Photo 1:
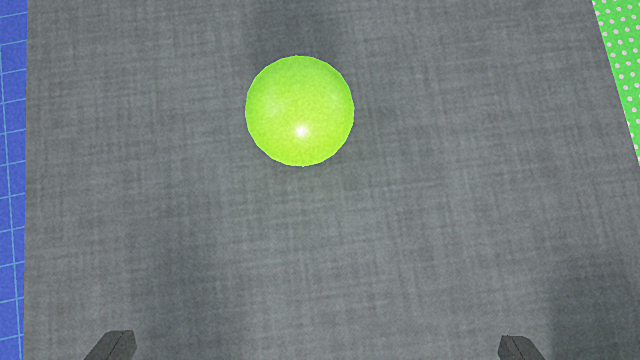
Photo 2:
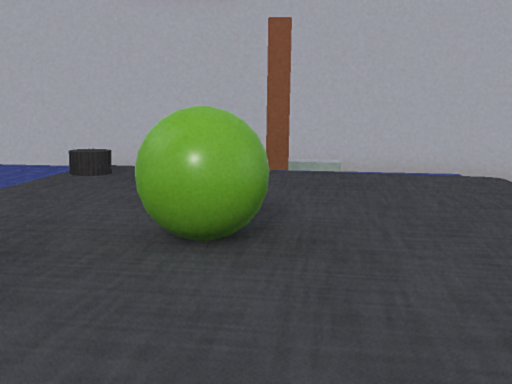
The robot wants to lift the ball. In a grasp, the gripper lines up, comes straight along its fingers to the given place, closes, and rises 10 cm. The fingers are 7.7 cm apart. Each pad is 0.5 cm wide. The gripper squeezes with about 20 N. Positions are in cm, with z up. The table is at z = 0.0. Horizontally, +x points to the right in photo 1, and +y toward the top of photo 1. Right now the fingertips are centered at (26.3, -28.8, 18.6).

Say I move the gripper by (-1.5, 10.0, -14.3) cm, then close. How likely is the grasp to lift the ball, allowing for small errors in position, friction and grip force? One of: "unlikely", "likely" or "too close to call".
too close to call

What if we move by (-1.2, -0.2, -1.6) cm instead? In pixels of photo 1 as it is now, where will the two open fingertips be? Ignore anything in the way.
(114, 332) and (422, 337)

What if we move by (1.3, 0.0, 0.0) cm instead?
(195, 338) and (557, 343)
